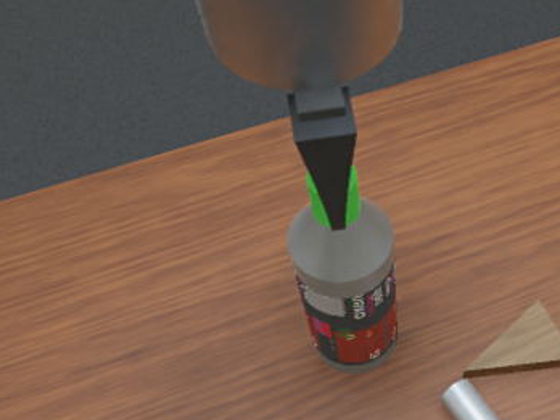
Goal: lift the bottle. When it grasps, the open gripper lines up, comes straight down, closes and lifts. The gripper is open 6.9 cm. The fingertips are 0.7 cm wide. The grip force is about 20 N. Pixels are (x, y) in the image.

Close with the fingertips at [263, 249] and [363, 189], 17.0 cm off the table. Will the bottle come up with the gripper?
Yes.
